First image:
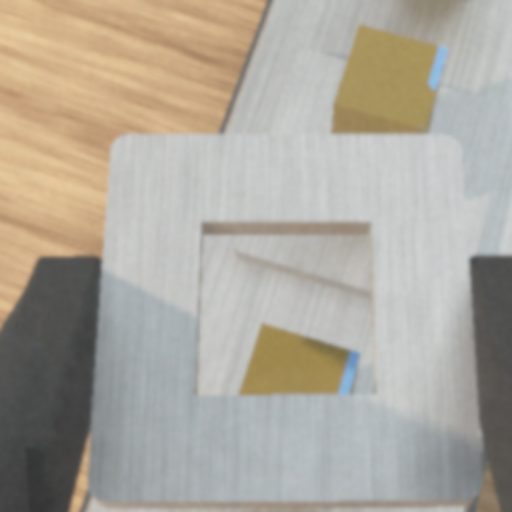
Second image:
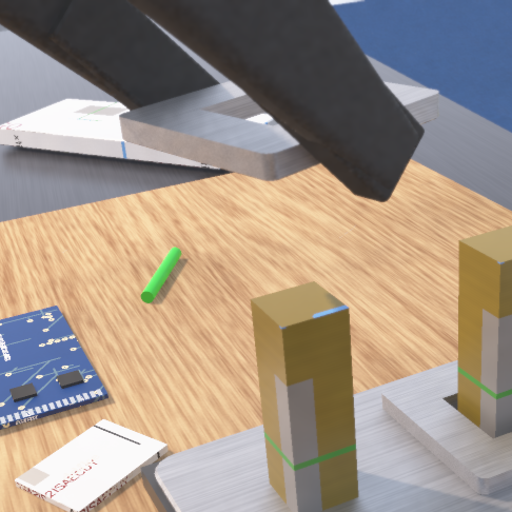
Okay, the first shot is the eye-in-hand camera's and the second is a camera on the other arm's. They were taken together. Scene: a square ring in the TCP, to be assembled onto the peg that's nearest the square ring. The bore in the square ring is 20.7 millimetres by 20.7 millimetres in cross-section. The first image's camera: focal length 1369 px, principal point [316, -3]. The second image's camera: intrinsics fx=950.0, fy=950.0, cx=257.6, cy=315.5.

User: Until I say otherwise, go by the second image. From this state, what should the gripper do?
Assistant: Turn the square ring 17° clockwise, as seen from its top. Then slide it straight on.
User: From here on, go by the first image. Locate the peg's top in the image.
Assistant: [295, 387]
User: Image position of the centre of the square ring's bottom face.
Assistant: [286, 317]
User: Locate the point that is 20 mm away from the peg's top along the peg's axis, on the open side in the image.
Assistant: [296, 350]
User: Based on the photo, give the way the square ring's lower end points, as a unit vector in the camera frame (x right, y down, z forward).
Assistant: [-0.02, 0.49, 0.87]
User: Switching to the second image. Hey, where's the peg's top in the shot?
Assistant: [298, 303]
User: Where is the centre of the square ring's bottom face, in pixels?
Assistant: [278, 128]
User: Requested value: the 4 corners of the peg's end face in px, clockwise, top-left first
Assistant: [250, 299], [314, 281], [349, 307], [281, 327]
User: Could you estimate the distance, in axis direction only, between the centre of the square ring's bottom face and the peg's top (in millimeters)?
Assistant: 36.9
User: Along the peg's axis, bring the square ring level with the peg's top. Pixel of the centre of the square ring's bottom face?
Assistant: [292, 302]
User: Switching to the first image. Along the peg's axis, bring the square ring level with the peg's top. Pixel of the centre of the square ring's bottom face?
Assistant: [285, 390]
